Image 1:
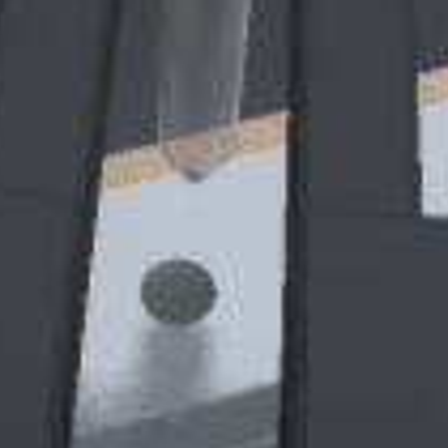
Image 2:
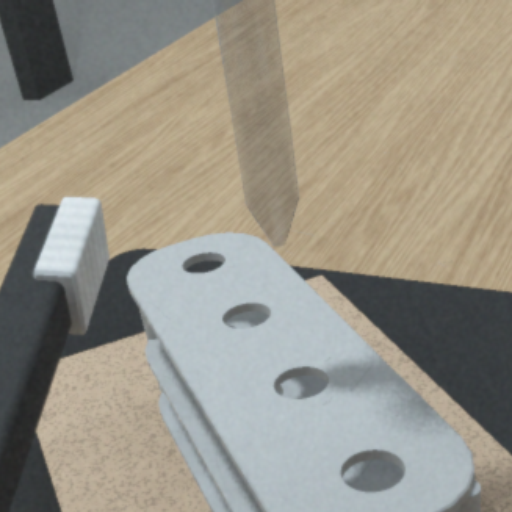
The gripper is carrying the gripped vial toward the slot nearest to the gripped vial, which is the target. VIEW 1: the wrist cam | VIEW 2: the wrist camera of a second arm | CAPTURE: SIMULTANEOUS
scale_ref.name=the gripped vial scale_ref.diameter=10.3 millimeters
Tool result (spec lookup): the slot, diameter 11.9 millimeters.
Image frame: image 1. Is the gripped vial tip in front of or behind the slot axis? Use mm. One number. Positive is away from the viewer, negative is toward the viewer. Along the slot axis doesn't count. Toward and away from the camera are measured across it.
0.5

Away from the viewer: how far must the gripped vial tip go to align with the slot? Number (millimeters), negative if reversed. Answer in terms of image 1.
-0.5
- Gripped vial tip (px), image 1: (193, 176)
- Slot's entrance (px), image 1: (178, 292)
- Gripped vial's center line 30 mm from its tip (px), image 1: (203, 40)
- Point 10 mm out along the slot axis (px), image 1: (180, 260)
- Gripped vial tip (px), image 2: (278, 243)
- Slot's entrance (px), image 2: (301, 382)
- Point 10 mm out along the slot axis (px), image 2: (295, 343)
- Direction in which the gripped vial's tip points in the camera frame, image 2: [0.14, 0.82, 0.56]
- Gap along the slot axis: 32.5 mm
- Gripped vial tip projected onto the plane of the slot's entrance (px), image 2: (298, 379)
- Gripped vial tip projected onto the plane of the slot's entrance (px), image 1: (186, 289)
